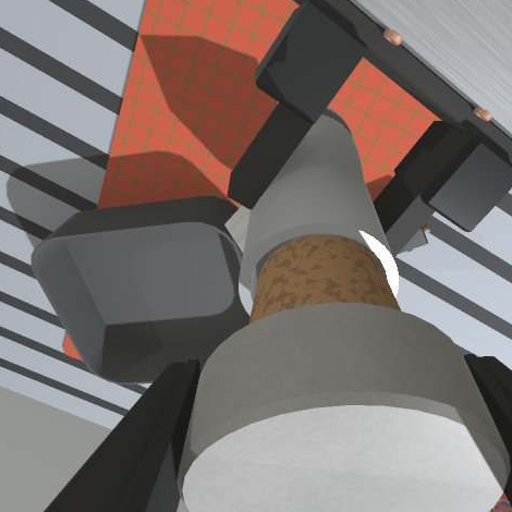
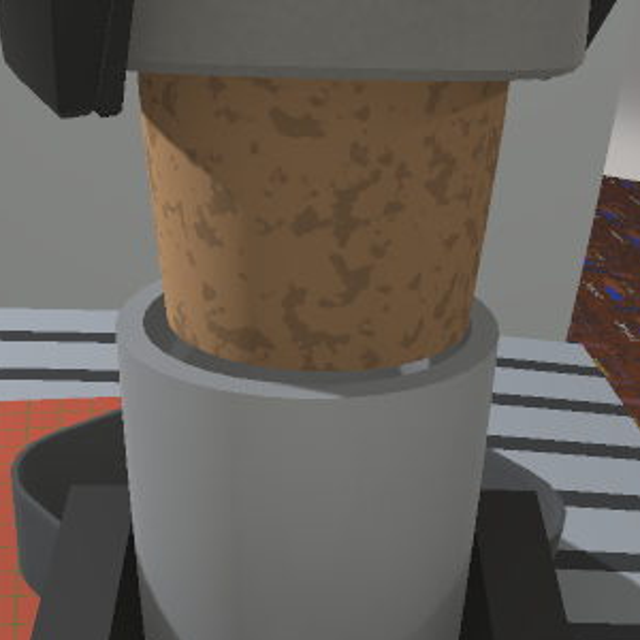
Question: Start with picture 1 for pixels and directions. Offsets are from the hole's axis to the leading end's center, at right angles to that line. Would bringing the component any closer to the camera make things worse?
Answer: Yes
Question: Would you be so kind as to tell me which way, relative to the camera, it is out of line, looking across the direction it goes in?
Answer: Toward the camera
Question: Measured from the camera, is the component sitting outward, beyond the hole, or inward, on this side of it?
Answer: Inward
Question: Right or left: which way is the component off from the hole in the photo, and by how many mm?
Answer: Right, 0.7 mm
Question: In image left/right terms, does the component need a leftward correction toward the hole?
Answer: Yes
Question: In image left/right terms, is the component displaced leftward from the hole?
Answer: No
